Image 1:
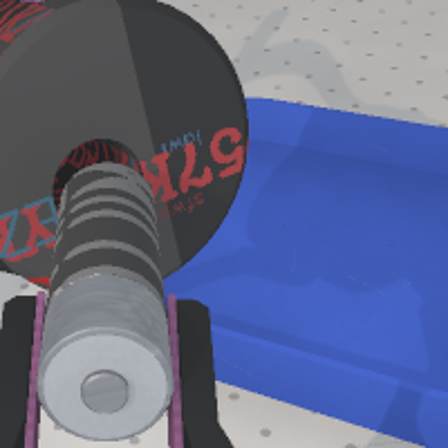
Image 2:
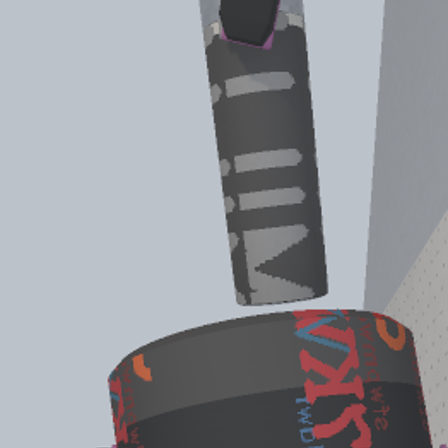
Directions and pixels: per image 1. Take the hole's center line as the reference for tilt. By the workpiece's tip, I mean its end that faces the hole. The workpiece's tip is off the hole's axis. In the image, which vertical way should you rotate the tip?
Down
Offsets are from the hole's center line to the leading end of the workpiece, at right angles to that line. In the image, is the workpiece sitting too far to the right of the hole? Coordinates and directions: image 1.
No
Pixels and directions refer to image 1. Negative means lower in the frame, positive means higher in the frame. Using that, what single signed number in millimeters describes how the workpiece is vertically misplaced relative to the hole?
-1 mm
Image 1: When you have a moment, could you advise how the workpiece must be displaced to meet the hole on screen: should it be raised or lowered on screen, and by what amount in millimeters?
Raised, 1 mm
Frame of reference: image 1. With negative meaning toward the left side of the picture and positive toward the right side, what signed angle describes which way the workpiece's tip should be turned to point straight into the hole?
-22°
